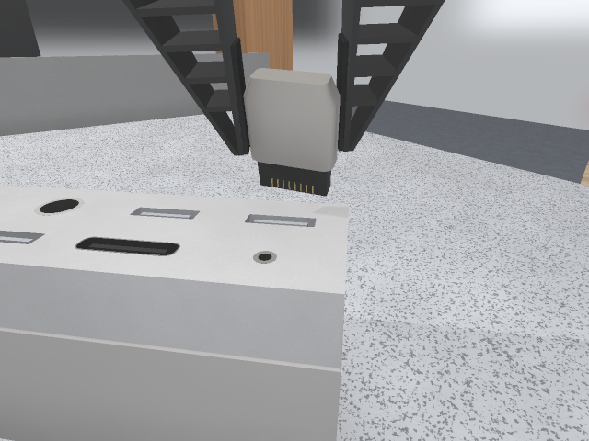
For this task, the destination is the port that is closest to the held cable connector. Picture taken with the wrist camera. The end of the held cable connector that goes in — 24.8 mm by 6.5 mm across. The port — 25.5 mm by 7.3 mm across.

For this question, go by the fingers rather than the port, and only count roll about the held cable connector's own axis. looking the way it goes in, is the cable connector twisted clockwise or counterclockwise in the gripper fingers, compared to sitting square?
clockwise
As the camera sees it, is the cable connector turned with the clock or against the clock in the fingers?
with
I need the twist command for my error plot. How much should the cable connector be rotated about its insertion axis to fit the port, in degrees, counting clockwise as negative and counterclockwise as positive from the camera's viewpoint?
9°
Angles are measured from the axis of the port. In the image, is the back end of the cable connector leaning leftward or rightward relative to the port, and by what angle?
Leftward, 2°
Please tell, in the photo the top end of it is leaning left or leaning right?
left
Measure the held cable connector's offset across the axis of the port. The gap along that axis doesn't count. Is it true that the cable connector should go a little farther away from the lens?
No
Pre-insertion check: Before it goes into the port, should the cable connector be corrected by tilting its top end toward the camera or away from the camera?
Its top end should be tilted 17° away from the camera.
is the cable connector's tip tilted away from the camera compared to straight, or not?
yes
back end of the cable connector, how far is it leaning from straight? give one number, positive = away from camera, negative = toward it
-17°
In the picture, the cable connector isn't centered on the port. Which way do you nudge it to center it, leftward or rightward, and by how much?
Leftward, 5.4 mm
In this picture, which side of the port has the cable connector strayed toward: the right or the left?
It has strayed toward the right.
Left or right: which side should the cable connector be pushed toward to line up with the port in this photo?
left
